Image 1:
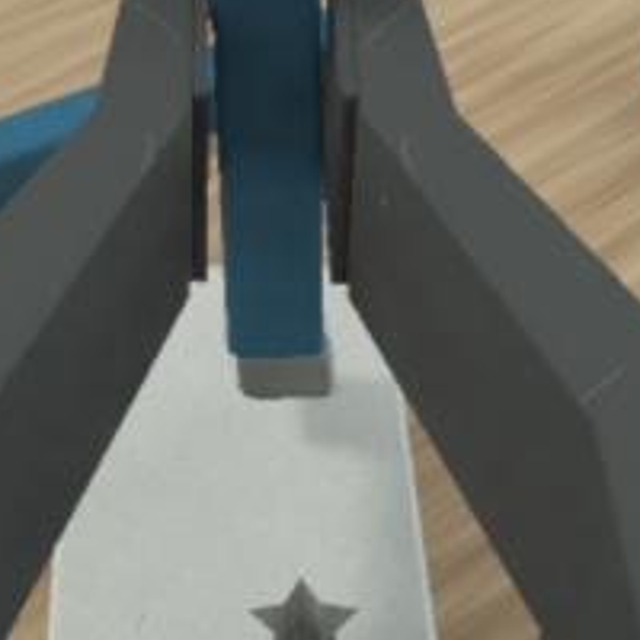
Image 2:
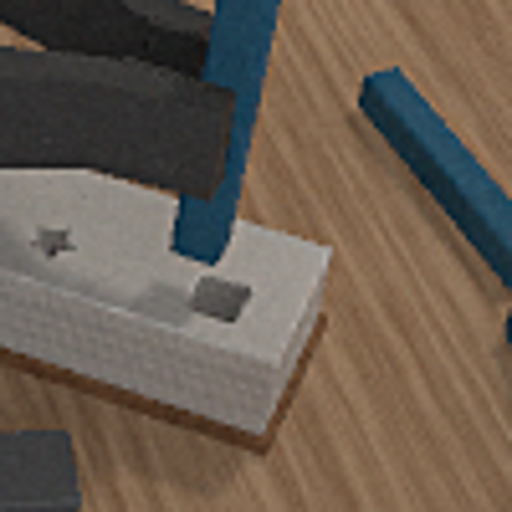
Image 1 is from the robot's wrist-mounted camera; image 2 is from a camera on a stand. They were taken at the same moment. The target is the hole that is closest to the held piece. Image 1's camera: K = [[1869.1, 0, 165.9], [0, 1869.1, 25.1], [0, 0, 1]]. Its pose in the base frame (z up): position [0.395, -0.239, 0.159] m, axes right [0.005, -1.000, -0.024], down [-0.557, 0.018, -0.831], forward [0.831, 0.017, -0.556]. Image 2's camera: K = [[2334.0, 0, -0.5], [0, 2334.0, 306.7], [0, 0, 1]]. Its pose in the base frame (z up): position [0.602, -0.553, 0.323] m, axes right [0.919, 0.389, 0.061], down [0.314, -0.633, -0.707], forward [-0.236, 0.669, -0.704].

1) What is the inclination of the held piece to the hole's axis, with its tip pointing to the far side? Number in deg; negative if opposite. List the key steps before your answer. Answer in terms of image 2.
Tip at (200, 244)
50 mm back along its center line: (243, 25)
If it were straight, that would be at (236, 28)
The difference has a component of 4.2 px to the far side
At about 3.63 px/mm, that's 4.2 / 3.63 = 1.2 mm
Its top leans asin(1.2 / 50) = 1° that way, so its tip points to the near side
So: -1
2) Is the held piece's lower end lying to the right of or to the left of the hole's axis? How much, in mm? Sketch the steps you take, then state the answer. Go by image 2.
Tip at (200, 244), hole at (218, 297)
Gap along the axis ≈ 10.0 mm
Pushed straight in, it lands at (193, 283)
Its miss has a component of 26.5 px left
Scale that way ≈ 5.4 px/mm
Offset = 26.5 / 5.4 = 4.9 mm
So: Left, 4.9 mm
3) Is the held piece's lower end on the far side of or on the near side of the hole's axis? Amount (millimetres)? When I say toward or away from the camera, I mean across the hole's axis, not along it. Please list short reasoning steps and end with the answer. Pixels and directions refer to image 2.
Image 2: tip at (200, 244), hole at (218, 297)
Image 1: tip at (274, 324), hole at (286, 360)
Let g be the gap along the axis, d the offset away from image 2's camera, and s the offset to the right in image 2
s ≈ -4.9 mm
In image 2 it looks 9.0 mm out along the axis: 0.72 g + 0.69 d + 0.01 s = 9.0
In image 1 it looks -1.2 mm across the axis (right is positive): -0.96 d - 0.27 s = -1.2
Solving: g = 10.0 mm, d = 2.6 mm
So: Far side, 2.6 mm
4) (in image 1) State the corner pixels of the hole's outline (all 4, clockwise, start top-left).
(235, 327), (331, 326), (338, 395), (238, 396)
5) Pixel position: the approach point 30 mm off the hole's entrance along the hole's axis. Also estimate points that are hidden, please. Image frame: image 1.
(289, 128)
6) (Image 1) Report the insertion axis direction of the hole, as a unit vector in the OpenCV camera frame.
[0.02, 0.83, 0.56]
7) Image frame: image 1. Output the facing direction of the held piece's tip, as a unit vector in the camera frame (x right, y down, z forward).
[0.05, 0.84, 0.54]
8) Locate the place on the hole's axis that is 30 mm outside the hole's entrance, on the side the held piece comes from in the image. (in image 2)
(239, 176)
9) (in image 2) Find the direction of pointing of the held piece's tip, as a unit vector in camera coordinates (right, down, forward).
[-0.09, 0.72, 0.69]
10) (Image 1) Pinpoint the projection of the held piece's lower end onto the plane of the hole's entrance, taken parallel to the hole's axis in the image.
(273, 398)
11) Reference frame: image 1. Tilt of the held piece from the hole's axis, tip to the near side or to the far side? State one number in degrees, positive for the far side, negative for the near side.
-1
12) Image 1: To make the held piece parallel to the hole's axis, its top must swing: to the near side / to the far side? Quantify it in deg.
Near side, 1 degree
